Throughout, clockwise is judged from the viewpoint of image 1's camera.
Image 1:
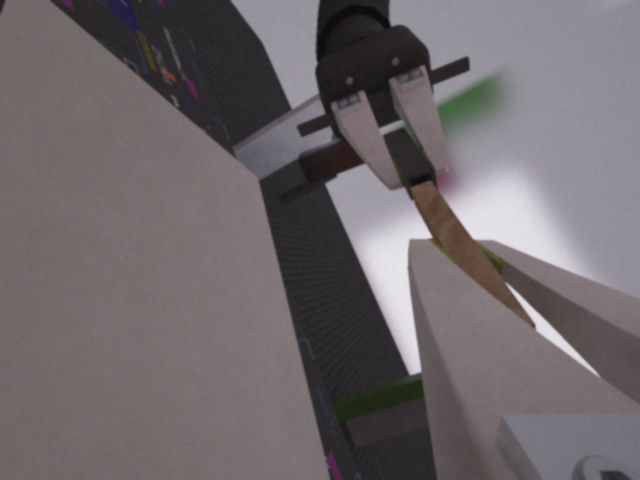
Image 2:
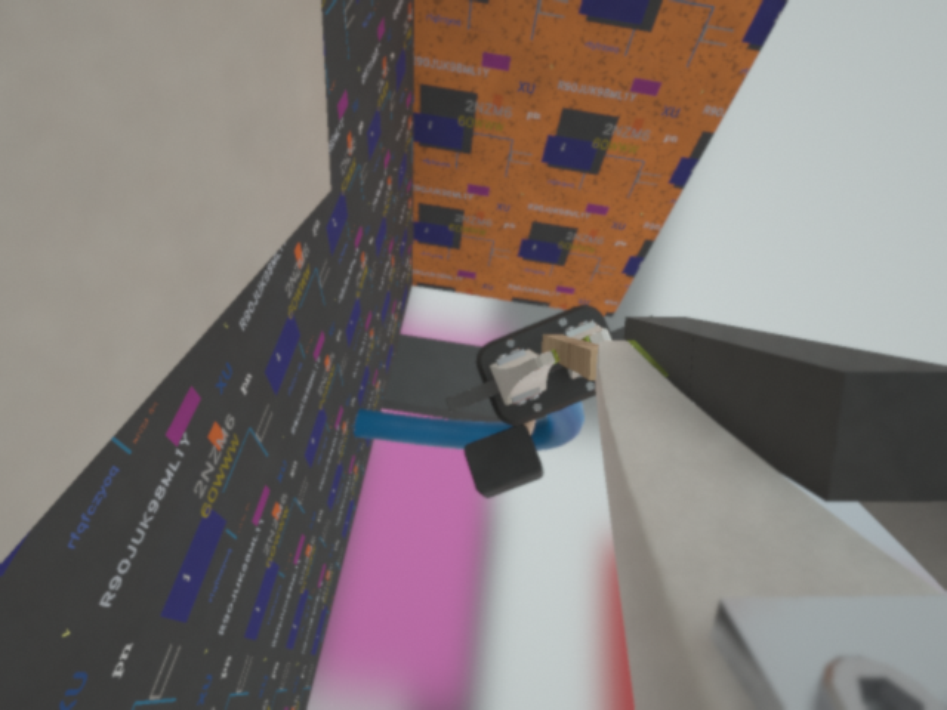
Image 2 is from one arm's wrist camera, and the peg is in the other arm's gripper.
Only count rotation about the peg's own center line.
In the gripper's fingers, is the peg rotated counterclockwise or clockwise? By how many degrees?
23° counterclockwise

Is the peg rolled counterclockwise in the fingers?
Yes
